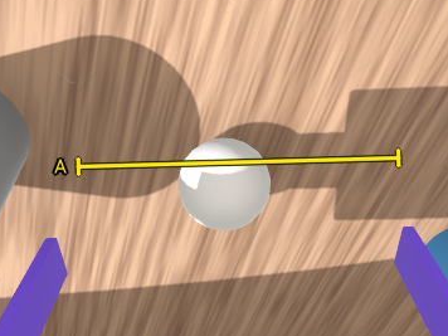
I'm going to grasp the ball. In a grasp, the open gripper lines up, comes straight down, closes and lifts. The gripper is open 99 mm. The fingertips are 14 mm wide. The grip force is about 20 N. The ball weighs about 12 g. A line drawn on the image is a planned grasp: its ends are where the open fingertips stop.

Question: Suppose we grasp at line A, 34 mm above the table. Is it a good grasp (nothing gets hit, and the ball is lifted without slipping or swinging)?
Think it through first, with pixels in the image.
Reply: Open fingertips: [78, 166] and [398, 158]
Way in: clear.
Between the pads: nothing. They close 6 mm short of it.
Answer: No.
